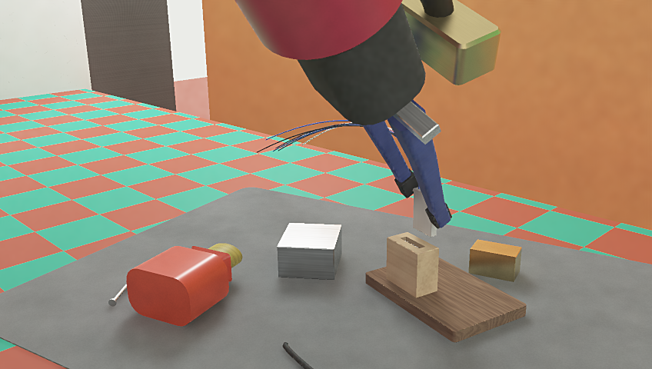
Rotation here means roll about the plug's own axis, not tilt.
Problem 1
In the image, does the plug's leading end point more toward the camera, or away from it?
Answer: Away

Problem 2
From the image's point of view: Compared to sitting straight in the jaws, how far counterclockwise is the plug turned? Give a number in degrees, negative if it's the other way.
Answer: -6

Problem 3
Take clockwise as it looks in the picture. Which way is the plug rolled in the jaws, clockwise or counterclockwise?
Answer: Clockwise
